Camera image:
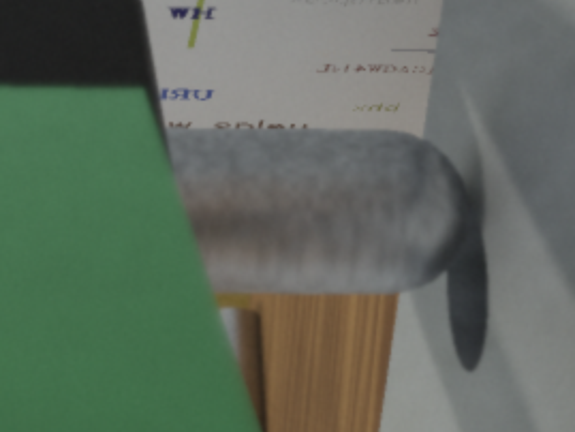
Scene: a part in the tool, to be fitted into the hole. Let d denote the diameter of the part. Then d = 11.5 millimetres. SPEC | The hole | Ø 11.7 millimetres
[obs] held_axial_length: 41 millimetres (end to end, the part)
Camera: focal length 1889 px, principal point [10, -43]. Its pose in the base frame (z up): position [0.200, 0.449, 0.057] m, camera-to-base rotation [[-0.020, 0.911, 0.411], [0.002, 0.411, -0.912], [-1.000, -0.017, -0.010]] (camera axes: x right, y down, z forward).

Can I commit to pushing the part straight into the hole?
No. Shift the part 5.3 mm down in the image and 0.8 mm away from the camera. Then push it straight in.

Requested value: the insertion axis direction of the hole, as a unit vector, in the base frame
[0.00, 0.00, -1.00]

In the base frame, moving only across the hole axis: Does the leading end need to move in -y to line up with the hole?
No

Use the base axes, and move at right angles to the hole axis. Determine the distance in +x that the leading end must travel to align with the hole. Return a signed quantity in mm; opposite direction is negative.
4.9

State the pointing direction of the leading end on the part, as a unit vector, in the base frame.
[-0.01, 0.00, -1.00]

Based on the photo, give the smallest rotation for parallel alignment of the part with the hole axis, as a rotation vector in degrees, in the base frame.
[0, -1, 0]
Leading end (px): [466, 211]
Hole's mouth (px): [466, 287]
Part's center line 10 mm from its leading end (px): [324, 210]
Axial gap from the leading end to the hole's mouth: 0.2 mm
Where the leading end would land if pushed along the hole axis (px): [468, 211]
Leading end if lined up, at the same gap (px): [464, 287]
